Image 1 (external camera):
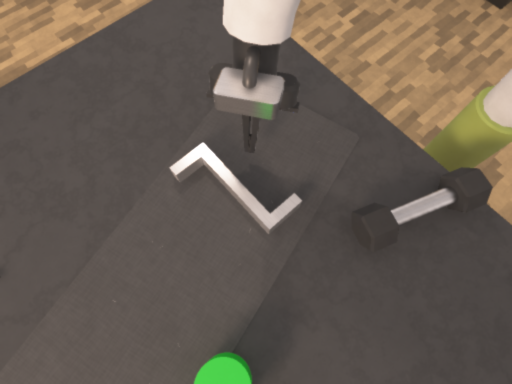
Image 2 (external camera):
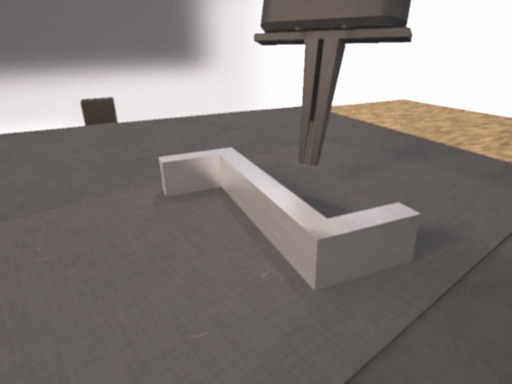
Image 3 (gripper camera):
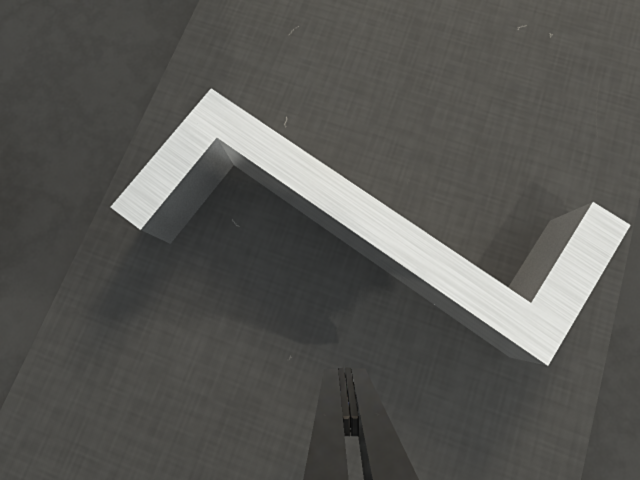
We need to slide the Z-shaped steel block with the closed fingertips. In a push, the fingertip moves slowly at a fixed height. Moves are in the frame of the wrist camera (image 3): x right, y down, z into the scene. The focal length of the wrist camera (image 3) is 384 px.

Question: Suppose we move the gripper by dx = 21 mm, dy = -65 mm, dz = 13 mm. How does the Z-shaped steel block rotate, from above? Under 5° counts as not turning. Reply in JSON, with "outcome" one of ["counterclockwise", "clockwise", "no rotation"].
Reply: {"outcome": "counterclockwise"}

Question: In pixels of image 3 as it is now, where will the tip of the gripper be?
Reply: [396, 192]

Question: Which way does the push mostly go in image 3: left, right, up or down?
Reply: up

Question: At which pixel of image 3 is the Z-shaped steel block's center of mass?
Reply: [362, 224]

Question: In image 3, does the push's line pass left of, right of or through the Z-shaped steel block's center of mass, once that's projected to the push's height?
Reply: Right of it
